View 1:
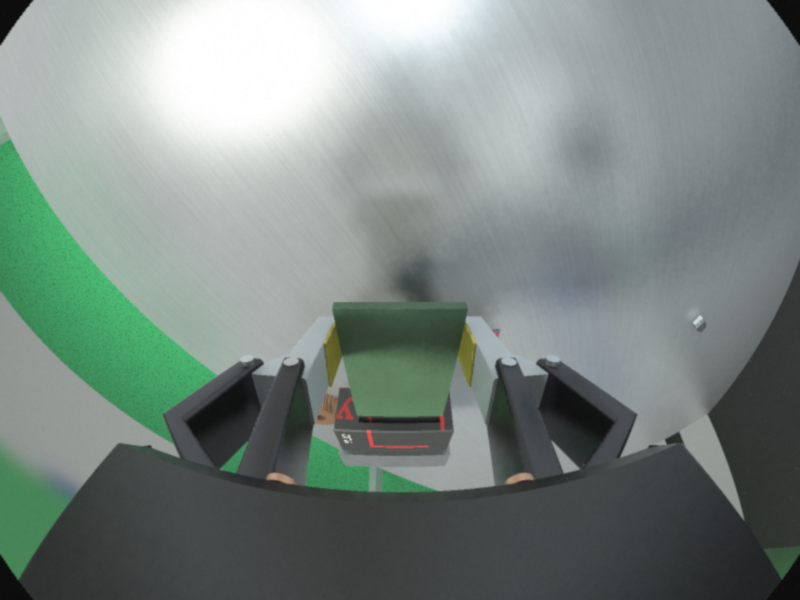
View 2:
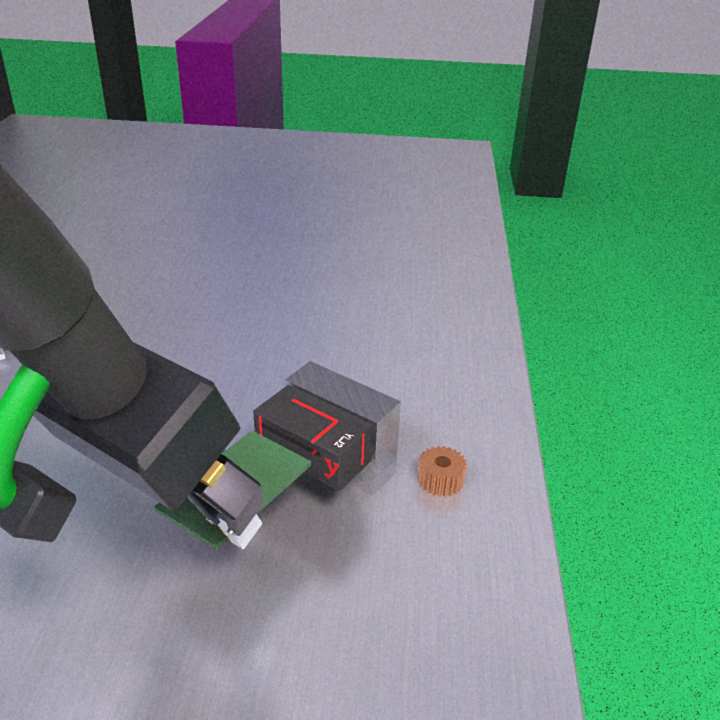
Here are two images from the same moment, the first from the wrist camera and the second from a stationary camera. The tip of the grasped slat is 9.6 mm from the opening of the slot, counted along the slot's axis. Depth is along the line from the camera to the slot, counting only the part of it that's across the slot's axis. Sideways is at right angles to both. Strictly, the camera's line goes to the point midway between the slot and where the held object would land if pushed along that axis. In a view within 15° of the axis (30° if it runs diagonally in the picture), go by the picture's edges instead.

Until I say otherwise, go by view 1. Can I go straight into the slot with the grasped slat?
Yes. It's lined up and straight, so slide it straight in.
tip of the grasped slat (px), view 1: [399, 413]
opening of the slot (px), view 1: [399, 420]
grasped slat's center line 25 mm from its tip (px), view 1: [399, 392]
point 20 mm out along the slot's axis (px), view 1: [399, 405]
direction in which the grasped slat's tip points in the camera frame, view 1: [0.00, 0.75, 0.66]
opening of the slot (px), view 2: [290, 439]
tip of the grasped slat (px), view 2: [280, 447]
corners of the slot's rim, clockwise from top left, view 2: [261, 422], [320, 453], [320, 457], [261, 427]
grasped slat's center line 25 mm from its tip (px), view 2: [255, 468]
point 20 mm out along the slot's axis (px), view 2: [270, 455]
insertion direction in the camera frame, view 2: [0.58, -0.46, 0.68]
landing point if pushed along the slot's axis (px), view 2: [290, 439]
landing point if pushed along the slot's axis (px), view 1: [399, 420]
